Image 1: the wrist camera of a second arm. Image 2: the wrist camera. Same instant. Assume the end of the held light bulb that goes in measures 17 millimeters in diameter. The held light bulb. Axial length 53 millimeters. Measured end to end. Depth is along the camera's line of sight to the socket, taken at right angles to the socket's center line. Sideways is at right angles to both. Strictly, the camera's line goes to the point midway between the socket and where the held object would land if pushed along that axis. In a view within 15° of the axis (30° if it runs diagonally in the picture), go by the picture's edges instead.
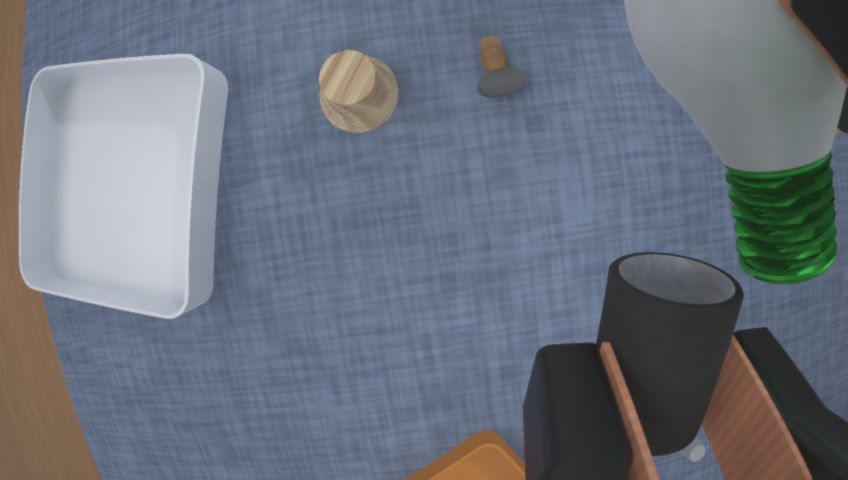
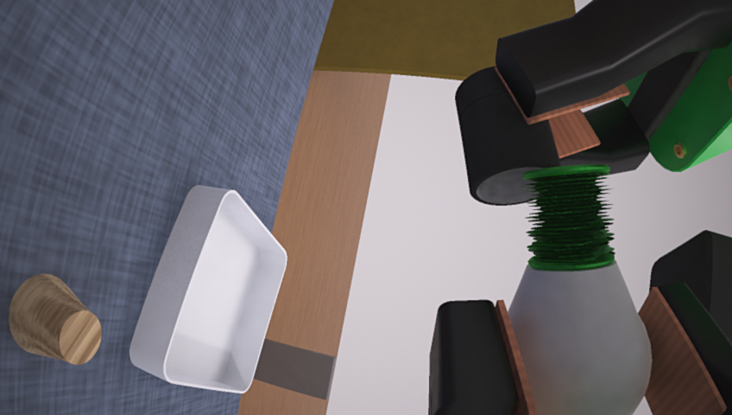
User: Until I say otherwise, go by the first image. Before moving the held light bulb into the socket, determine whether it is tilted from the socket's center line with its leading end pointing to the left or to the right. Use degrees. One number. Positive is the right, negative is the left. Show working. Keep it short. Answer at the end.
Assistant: Leading end at (787, 256)
30 mm back along its center line: (756, 56)
If it were straight, that would be at (813, 55)
The difference has a component of 60.0 px to the left
At about 6.75 px/mm, that's 60.0 / 6.75 = 8.9 mm
Its back end leans asin(8.9 / 30) = 17° that way, so its leading end points to the right
So: +17
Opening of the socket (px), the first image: (677, 276)
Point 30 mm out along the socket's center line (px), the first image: (702, 69)
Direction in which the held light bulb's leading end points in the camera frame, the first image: [0.38, 0.88, 0.29]
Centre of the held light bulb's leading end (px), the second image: (566, 169)
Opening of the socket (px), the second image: (517, 187)
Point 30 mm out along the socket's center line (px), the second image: (537, 324)
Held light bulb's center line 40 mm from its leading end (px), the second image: (568, 380)
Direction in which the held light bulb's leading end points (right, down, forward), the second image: [-0.07, -1.00, 0.01]
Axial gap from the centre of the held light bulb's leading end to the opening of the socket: 5.0 mm
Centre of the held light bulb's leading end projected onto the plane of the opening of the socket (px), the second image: (559, 145)
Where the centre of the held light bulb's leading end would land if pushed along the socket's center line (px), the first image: (779, 286)
